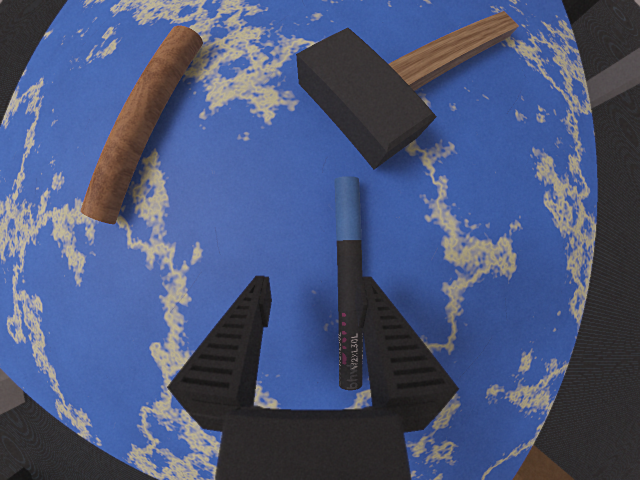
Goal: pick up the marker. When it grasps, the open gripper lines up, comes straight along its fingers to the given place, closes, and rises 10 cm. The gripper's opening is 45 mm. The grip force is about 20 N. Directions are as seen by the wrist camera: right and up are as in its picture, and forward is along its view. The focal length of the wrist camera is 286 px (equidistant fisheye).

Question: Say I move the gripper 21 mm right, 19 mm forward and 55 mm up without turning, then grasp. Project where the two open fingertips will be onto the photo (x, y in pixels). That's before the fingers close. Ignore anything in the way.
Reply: (311, 189) and (387, 191)

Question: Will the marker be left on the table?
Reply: Yes.
